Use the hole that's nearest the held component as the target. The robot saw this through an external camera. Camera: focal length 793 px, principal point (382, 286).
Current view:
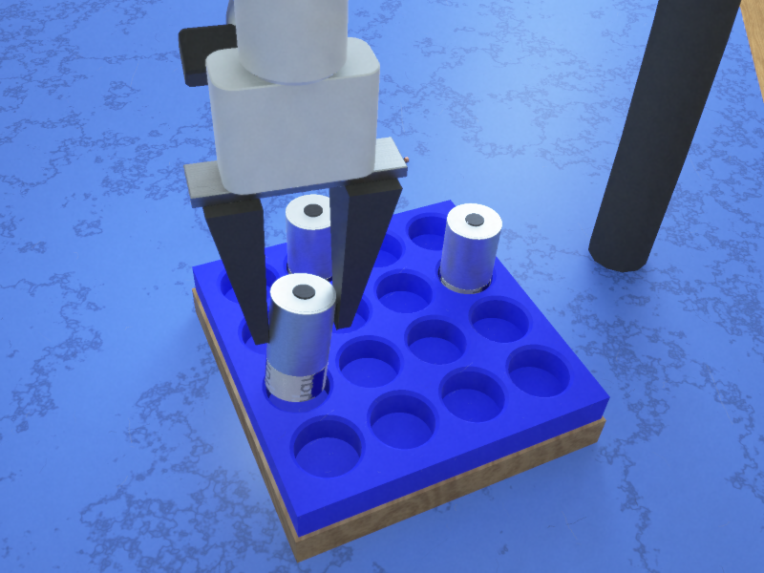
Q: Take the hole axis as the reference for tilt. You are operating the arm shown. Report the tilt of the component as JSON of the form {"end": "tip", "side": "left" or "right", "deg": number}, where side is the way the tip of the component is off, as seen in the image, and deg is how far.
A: {"end": "tip", "side": "left", "deg": 6}

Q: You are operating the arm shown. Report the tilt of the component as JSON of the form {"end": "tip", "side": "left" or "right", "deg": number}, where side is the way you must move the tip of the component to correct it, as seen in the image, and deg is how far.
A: {"end": "tip", "side": "right", "deg": 6}

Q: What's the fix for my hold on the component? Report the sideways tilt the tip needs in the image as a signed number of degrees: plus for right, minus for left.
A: 6°

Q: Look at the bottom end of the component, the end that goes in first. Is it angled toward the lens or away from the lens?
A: toward

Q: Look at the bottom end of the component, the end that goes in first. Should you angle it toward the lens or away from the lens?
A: away

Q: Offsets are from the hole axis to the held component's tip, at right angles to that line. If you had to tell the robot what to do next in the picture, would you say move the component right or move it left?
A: I'd say move it right.
